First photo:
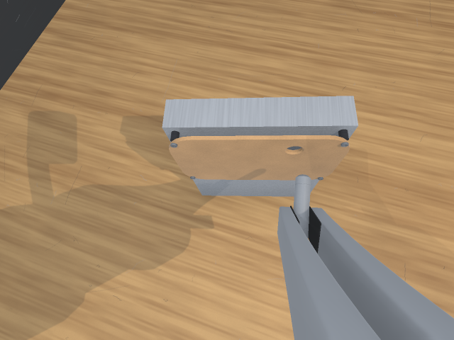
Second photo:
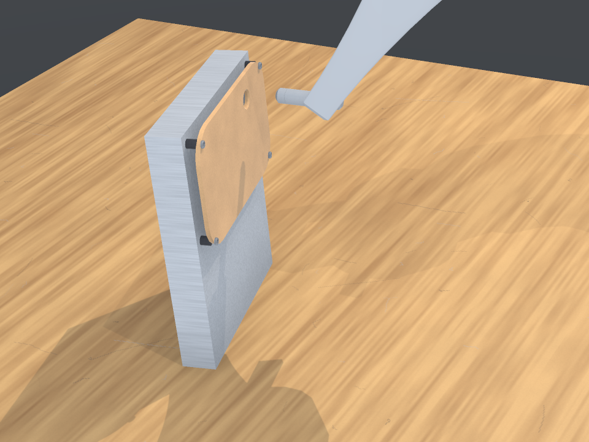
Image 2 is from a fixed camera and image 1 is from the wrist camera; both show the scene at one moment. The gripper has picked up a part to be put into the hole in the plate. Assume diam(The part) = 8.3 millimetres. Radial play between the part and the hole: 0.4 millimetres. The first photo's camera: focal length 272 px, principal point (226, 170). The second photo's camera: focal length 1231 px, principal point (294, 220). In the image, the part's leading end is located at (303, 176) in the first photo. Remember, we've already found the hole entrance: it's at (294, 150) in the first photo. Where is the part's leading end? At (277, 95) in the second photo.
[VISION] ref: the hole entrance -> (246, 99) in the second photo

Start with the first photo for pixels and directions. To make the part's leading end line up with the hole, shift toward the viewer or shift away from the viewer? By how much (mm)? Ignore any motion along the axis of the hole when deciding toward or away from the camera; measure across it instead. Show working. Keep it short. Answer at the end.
The first photo: leading end at (303, 176), hole at (294, 150)
The second photo: leading end at (277, 95), hole at (246, 99)
Let g be the gap along the axis, d the offset away from the first photo's camera, and s the offset to the right in the first photo
s ≈ 3.9 mm
In the first photo it looks 14.6 mm out along the axis: 0.91 g + 0.43 d - 0.01 s = 14.6
In the second photo it looks -2.8 mm across the axis (down is positive): 0.81 d - 0.59 s = -2.8
Solving: g = 16.4 mm, d = -0.6 mm
=> Away, 0.6 mm
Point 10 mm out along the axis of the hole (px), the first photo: (295, 166)
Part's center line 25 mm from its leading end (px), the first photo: (300, 220)
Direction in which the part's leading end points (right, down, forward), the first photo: [0.15, -0.93, 0.33]
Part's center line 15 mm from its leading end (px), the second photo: (303, 98)
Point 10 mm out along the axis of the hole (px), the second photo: (264, 99)
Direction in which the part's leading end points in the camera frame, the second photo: [-0.92, -0.14, 0.36]
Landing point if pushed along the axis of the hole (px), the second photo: (248, 94)
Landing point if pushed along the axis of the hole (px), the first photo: (301, 149)
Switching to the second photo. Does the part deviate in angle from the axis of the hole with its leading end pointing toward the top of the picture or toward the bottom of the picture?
Up
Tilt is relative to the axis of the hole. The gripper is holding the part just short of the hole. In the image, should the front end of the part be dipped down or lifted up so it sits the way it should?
down
